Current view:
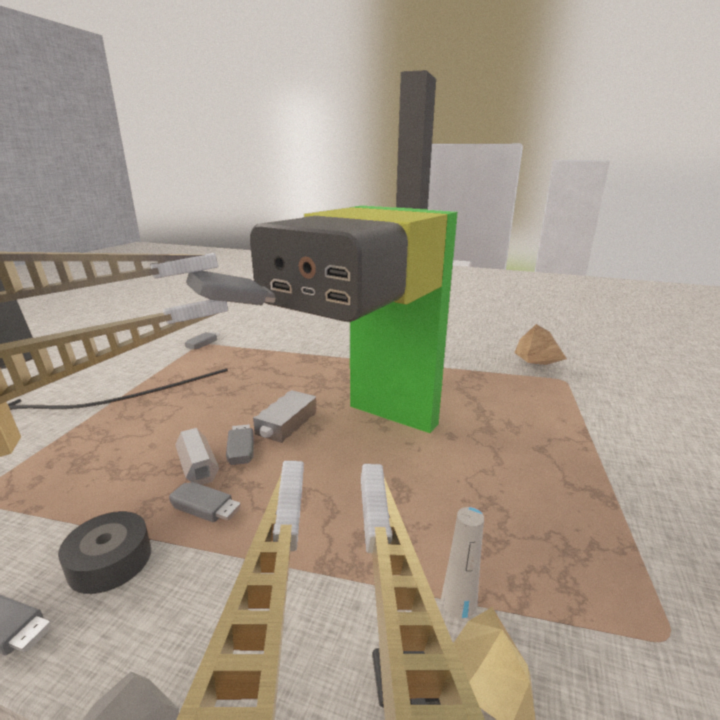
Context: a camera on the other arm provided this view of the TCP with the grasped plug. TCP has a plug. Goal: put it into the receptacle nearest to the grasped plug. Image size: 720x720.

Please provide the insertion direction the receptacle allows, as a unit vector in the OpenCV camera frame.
[0.55, -0.34, 0.77]
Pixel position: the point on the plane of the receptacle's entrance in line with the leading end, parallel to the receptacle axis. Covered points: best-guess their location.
x=284, y=289
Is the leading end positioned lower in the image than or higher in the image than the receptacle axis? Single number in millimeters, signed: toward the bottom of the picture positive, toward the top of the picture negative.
2.5
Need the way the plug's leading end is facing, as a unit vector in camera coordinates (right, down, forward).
[0.63, 0.00, 0.77]
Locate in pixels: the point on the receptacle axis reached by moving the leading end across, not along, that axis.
x=265, y=290
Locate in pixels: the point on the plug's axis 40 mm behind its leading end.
x=206, y=284
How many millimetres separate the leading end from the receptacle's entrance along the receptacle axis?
13.2 mm
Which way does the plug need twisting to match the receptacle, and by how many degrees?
Counterclockwise, 16°
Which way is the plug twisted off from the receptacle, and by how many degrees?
Clockwise, 16°
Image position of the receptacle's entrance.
x=280, y=285
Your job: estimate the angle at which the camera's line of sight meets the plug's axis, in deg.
51°
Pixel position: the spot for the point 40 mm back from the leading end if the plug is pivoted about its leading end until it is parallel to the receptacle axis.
x=213, y=311
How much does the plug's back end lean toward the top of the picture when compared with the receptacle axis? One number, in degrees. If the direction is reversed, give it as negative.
20
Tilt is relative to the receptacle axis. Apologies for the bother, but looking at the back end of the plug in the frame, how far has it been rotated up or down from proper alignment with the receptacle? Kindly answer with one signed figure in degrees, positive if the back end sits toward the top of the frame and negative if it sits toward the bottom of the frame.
+20°
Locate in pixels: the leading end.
x=268, y=293
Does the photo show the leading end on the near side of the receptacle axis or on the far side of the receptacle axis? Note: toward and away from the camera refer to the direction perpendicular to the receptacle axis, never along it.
near side
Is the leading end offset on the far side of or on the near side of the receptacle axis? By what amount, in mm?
near side, 1.8 mm
